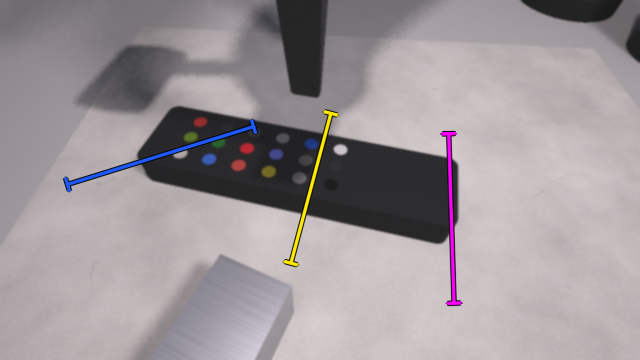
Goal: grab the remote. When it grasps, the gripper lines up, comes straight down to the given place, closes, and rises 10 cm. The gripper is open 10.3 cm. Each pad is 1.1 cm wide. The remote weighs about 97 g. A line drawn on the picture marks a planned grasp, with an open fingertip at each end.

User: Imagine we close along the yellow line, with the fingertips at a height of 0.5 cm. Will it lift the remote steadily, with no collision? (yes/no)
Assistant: yes
